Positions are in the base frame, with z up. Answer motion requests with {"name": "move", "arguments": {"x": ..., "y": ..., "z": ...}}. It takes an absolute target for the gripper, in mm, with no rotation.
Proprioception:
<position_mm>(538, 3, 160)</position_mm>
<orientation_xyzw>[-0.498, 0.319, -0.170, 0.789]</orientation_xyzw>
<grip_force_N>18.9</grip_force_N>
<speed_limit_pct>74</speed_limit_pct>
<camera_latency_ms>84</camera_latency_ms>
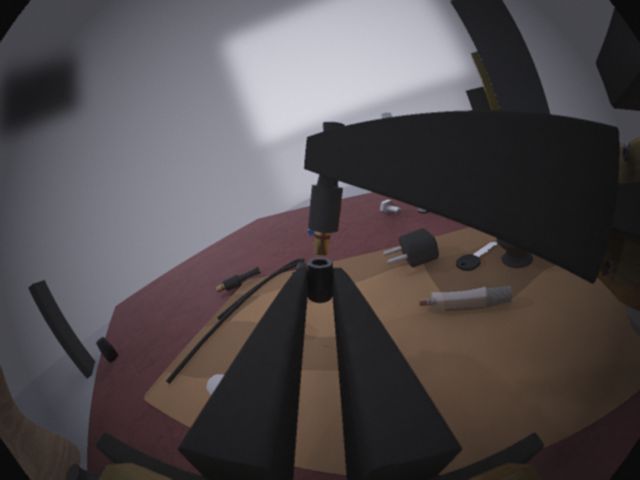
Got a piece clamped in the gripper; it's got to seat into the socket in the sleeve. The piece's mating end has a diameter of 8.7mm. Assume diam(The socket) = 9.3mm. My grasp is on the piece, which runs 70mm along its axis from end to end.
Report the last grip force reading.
18.9 N
